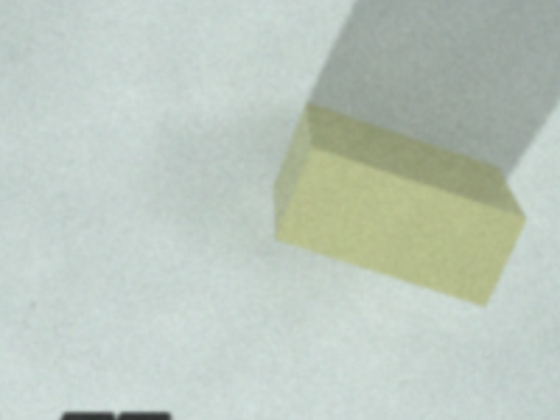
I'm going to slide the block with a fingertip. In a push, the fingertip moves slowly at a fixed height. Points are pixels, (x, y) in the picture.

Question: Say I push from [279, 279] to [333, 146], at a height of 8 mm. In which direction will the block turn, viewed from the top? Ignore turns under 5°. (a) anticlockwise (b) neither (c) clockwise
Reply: c
